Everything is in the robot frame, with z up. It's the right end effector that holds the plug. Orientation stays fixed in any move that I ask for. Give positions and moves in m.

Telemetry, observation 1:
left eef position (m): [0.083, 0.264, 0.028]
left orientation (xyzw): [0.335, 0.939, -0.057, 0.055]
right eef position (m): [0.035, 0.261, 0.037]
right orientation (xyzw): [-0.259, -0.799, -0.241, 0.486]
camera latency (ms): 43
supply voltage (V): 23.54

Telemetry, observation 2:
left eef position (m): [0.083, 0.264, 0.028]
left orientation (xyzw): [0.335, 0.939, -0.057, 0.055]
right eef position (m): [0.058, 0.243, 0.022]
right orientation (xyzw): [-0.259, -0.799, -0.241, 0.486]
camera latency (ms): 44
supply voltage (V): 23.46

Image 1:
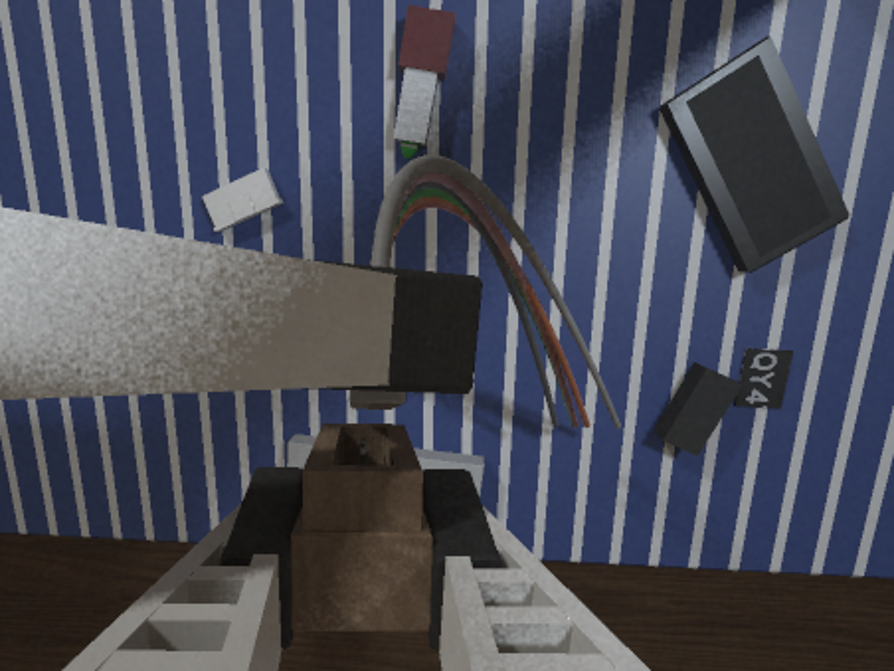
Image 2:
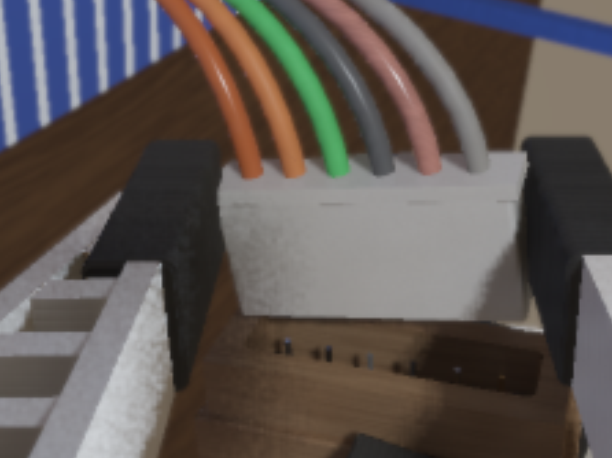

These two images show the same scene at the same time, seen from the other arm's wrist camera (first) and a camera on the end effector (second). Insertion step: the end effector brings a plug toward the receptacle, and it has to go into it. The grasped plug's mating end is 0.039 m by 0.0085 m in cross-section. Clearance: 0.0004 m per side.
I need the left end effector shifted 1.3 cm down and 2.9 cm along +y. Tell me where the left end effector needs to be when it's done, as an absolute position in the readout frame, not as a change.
[0.083, 0.293, 0.015]
